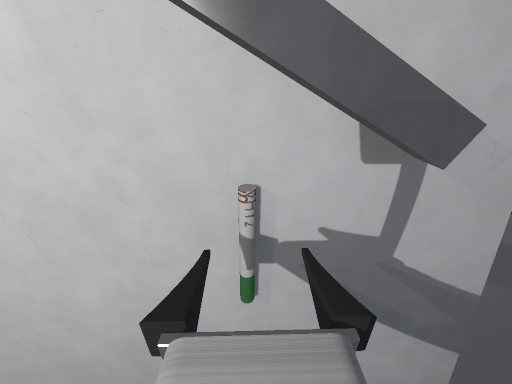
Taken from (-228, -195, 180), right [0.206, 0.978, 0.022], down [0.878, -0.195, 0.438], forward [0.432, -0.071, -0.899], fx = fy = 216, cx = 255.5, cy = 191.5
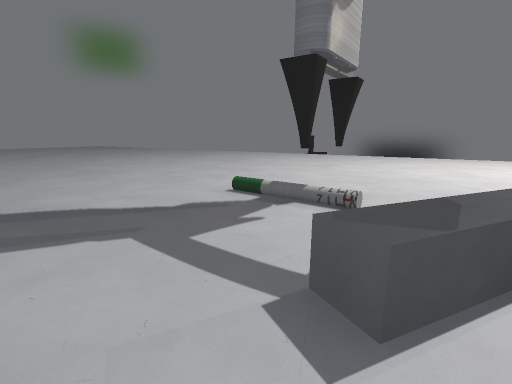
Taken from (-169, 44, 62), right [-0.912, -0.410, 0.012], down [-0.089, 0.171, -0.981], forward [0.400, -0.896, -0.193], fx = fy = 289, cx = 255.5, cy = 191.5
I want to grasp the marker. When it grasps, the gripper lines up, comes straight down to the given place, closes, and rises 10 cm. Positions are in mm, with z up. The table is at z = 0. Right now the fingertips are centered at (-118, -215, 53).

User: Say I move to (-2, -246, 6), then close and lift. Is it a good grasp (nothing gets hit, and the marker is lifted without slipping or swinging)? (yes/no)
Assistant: no

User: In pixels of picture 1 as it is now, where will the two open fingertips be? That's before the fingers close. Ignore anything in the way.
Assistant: (220, 303) and (278, 301)

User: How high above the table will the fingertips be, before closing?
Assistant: 6 mm
